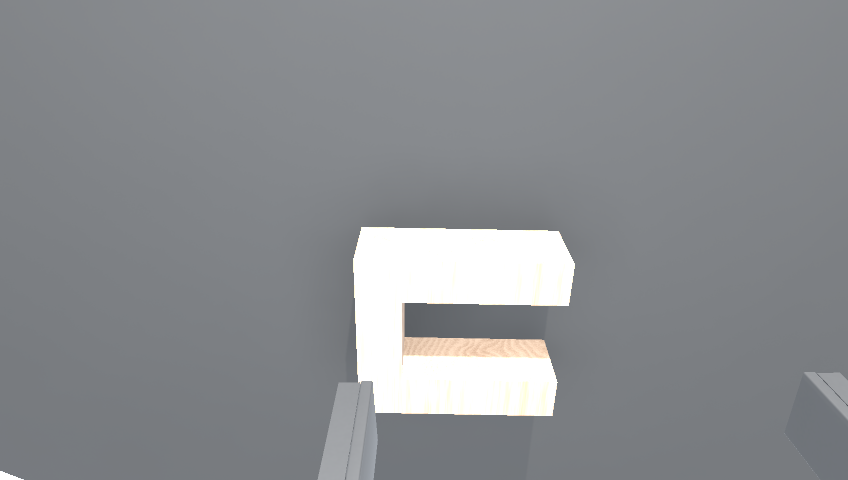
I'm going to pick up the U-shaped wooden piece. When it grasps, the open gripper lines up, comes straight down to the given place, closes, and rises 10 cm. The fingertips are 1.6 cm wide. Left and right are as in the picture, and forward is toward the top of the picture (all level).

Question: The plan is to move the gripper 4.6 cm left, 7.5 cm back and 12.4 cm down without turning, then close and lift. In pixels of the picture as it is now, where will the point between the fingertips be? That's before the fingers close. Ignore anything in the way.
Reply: (396, 346)

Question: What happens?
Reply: It's held firmly, and lifts cleanly.
